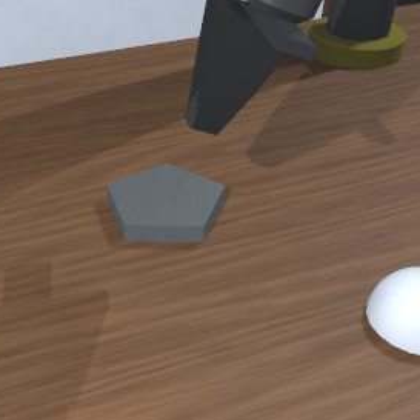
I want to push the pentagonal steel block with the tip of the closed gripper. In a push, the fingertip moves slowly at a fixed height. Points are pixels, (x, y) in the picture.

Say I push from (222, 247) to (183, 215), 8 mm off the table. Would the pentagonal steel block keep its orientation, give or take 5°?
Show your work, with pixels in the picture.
In the picture, it goes mostly left.
The center of mass is at (165, 203).
The push's line passes through the center of mass.
Pushing left, through the center of mass, slides it with almost no turn.
Answer: Yes.
